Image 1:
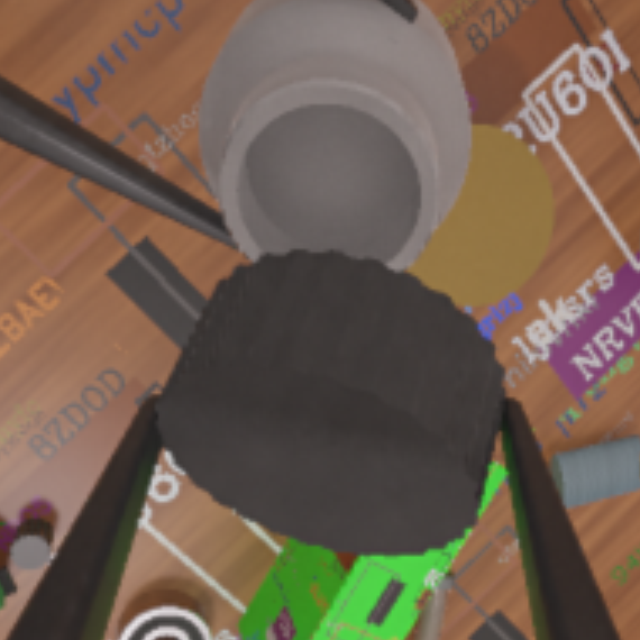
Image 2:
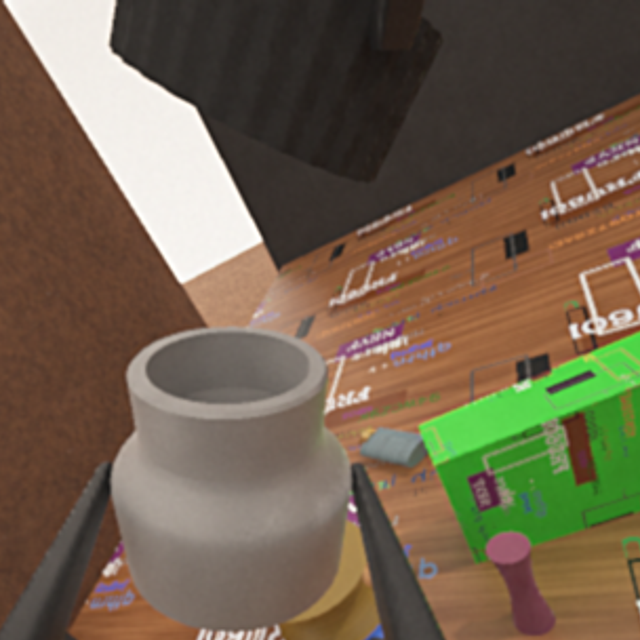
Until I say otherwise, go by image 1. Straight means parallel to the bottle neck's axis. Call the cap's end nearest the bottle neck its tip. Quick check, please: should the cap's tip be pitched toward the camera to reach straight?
No

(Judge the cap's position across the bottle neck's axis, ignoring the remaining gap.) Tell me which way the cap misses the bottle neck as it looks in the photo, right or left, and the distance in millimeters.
Right, 5 millimeters

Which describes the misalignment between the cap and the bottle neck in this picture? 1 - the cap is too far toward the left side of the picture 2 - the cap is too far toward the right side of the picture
2

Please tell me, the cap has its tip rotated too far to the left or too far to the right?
Too far to the right.

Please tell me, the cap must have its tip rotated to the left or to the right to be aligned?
To the left.

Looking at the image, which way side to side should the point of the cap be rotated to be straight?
Left

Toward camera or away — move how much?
8 mm toward the camera.

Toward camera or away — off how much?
8 mm away from the camera.

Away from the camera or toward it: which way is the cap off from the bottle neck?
away
